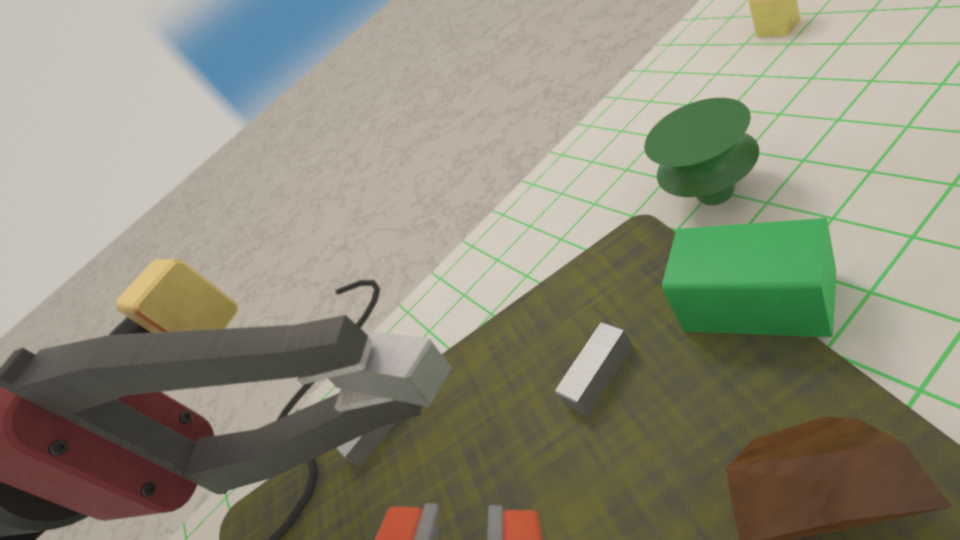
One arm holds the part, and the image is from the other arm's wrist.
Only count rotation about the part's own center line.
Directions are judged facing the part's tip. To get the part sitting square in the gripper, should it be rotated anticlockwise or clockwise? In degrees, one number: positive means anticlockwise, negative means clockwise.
6

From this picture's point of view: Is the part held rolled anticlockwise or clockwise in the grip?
Clockwise

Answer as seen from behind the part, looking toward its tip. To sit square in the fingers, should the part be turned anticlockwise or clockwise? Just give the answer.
Clockwise
